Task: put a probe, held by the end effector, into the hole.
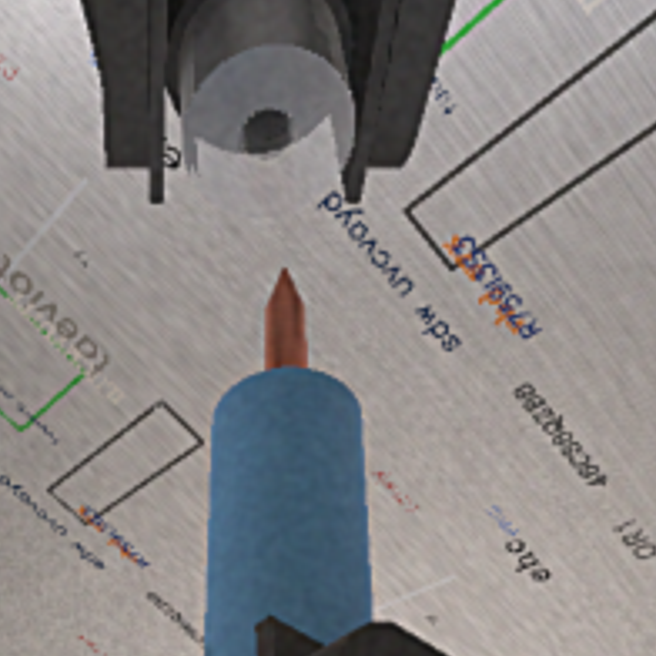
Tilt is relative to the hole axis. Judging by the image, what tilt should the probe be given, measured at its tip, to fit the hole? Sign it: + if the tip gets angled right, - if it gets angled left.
-4°
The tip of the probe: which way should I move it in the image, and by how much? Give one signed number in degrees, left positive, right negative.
4°
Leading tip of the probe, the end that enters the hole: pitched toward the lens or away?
Toward the lens
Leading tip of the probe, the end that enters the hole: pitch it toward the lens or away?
Away
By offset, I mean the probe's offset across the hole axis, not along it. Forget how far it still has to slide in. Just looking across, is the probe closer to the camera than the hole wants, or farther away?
farther away
